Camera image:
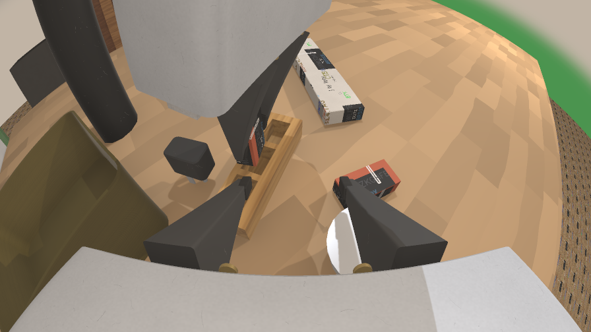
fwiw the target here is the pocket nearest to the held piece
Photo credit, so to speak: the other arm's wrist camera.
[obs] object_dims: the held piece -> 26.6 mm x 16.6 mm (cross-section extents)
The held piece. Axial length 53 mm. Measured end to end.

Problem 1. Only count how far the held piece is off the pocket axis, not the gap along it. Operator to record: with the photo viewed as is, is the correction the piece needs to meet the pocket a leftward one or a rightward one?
Rightward
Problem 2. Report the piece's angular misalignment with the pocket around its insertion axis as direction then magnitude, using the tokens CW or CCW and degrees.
CCW 10
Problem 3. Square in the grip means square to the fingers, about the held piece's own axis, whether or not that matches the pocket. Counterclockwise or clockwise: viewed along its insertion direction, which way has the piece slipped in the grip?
It has slipped counterclockwise in the grip.
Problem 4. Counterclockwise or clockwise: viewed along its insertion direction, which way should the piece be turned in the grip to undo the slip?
It should be turned clockwise in the grip.
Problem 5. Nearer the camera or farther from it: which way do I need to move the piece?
Nearer the camera.
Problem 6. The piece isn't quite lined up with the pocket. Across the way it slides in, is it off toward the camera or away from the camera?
away
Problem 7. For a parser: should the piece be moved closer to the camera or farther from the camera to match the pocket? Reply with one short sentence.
It should be moved closer to the camera.
